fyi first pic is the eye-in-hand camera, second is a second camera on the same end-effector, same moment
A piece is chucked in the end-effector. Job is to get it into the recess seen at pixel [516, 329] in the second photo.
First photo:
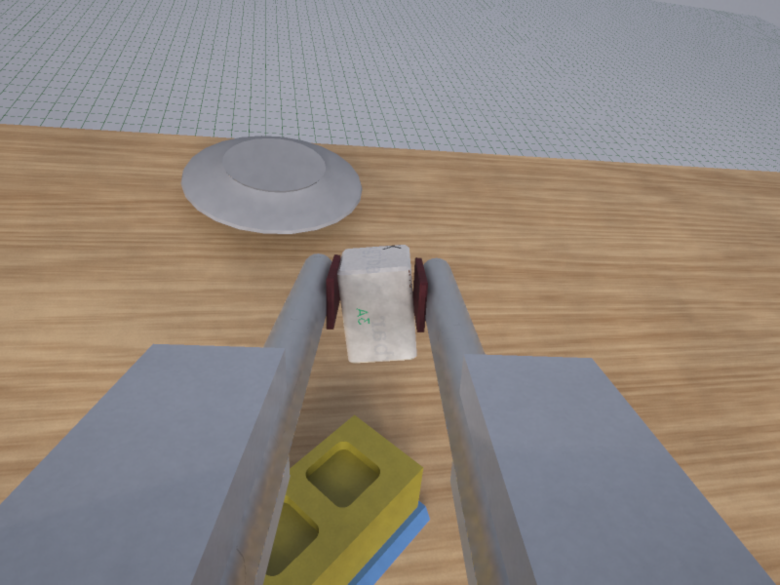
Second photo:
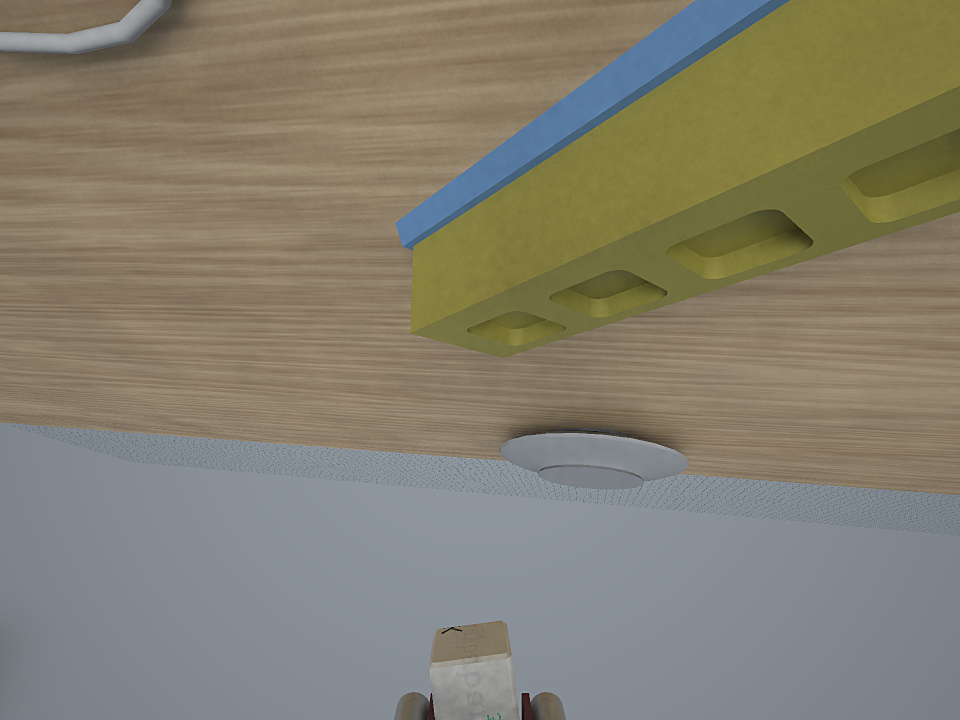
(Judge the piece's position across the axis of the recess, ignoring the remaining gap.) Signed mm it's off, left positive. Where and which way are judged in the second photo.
12.3 mm

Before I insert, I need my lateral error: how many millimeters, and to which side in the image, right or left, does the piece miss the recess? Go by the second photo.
12.3 mm, left

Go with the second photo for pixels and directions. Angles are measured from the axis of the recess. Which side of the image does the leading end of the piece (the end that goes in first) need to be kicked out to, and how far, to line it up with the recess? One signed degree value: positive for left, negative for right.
-7°

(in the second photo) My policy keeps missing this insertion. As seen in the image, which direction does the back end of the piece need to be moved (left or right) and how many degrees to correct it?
Left, 7 degrees

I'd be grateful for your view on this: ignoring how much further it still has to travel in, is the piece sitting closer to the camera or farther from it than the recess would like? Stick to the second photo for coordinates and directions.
closer

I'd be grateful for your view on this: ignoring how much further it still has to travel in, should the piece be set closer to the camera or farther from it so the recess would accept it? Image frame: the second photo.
farther

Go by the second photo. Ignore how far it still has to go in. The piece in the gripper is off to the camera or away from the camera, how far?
To the camera, 12.1 mm.

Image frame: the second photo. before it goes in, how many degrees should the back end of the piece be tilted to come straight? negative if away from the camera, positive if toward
+14°

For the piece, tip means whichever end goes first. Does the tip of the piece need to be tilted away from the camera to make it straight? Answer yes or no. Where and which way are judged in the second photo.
yes
